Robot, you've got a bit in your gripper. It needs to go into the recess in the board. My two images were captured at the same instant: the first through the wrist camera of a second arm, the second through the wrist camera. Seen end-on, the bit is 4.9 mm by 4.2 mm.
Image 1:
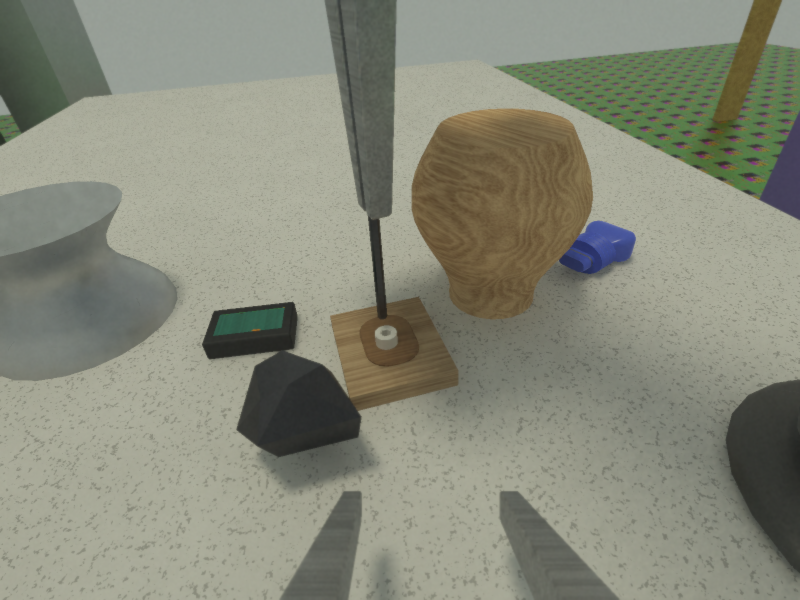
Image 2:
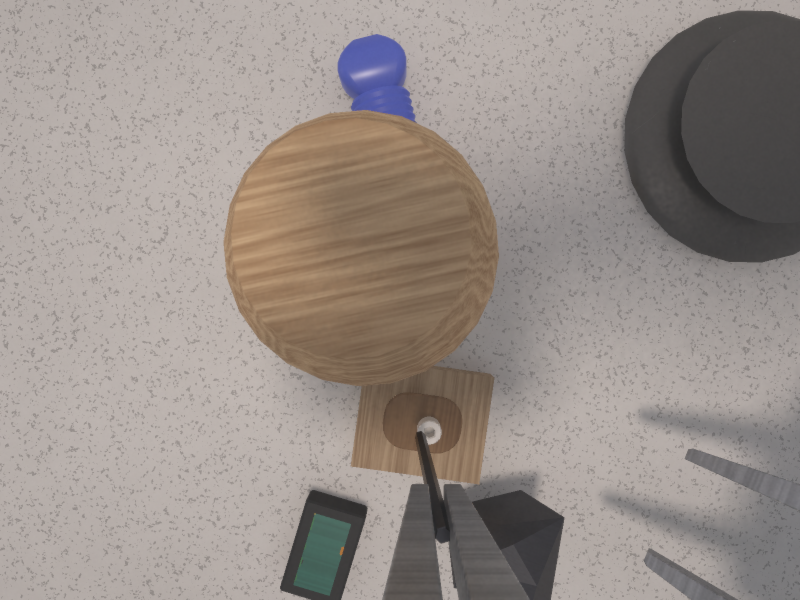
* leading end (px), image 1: [382, 317]
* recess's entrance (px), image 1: [385, 332]
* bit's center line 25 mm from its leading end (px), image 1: [379, 276]
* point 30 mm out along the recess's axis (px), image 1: [380, 282]
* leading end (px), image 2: [420, 435]
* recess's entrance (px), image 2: [429, 432]
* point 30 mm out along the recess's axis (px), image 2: [433, 457]
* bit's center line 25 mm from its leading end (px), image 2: [425, 457]
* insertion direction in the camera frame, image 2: [0.00, -0.02, 1.00]
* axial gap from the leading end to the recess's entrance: 6.2 mm
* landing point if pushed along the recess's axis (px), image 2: [419, 431]
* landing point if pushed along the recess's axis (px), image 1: [383, 326]

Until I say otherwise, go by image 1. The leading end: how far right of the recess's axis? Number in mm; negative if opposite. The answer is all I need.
-0.8

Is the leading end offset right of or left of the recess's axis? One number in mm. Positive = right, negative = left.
-0.8

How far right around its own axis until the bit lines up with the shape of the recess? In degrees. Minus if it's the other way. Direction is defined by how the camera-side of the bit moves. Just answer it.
6

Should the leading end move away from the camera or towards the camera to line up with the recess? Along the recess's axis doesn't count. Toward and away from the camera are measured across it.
towards

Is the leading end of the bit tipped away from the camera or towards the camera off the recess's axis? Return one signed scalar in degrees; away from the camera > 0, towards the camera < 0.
3

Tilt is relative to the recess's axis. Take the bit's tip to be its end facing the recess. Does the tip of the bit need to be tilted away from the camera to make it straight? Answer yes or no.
no
